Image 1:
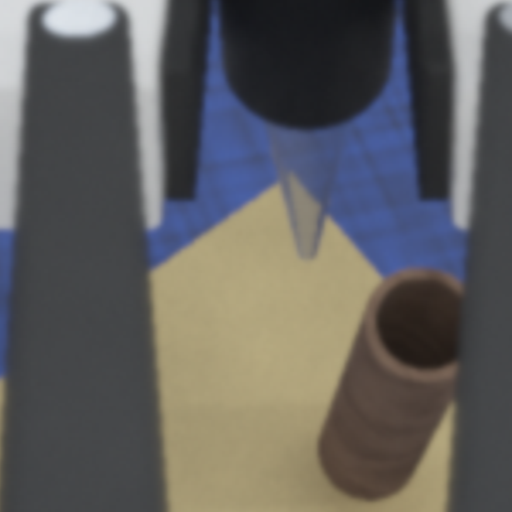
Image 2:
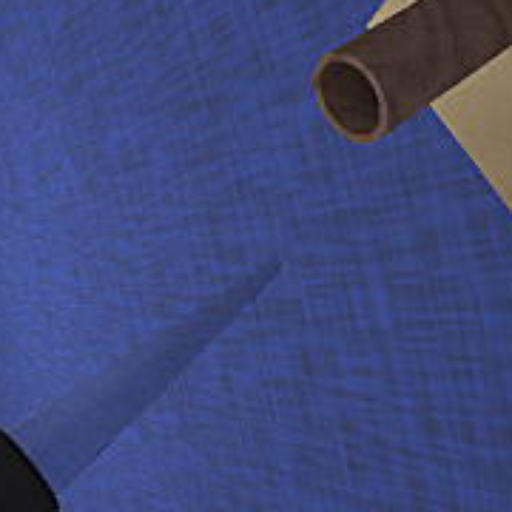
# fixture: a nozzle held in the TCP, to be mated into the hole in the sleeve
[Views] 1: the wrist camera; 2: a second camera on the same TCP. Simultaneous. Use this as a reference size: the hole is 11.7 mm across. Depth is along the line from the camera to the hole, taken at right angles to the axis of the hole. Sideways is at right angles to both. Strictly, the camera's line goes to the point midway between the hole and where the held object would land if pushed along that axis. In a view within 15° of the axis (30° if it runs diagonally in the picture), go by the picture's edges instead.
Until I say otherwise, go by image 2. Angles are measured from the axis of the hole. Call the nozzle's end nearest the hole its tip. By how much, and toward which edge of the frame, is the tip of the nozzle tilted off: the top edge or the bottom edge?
6° toward the top edge
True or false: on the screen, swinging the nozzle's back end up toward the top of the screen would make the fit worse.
False
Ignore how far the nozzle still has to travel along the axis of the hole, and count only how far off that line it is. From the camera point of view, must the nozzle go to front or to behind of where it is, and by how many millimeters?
To front, 9 mm
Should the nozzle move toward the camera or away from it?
toward
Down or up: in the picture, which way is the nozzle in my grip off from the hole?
down
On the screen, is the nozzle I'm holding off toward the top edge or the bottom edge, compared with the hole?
bottom
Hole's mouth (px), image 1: (424,323)
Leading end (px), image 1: (307,252)
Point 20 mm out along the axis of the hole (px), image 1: (453,257)
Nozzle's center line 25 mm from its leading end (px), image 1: (307,154)
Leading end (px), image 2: (277,262)
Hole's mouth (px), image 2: (349,98)
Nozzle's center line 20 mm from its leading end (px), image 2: (173,350)
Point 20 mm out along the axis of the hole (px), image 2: (250,160)
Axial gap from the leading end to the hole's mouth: 20 mm
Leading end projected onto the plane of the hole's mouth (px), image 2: (370,197)
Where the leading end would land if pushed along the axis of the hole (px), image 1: (288,318)
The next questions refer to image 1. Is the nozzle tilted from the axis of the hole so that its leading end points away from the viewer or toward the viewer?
Away
